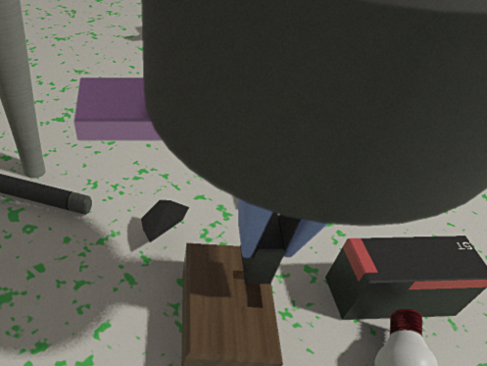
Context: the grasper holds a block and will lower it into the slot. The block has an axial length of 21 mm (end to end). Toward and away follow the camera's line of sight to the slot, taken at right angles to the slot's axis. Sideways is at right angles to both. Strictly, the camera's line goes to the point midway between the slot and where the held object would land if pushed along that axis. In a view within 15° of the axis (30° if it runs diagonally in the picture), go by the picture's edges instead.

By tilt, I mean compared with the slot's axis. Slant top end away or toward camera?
away
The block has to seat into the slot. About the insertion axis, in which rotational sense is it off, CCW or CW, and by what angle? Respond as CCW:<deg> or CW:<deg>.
CCW:3.1
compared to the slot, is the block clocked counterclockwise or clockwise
counterclockwise
